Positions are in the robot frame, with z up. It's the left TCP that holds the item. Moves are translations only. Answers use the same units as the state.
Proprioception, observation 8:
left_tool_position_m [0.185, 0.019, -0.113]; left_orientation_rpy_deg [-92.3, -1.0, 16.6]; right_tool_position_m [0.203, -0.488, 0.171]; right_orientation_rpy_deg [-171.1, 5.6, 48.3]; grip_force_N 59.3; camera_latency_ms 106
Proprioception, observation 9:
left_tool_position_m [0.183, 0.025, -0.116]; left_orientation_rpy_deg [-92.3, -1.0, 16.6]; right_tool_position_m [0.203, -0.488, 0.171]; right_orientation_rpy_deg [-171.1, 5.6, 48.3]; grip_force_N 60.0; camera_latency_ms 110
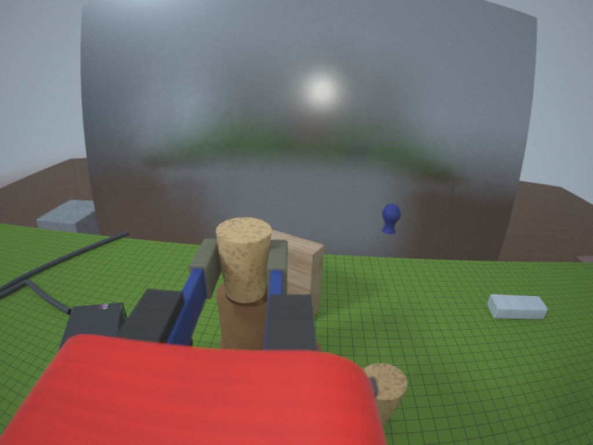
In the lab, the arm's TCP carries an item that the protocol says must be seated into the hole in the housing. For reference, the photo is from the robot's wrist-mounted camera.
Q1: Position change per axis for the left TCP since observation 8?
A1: [-0.002, 0.006, -0.003]
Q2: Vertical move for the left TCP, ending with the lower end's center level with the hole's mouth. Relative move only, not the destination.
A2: [0.000, 0.000, -0.002]
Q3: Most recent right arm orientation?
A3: [-171.1, 5.6, 48.3]
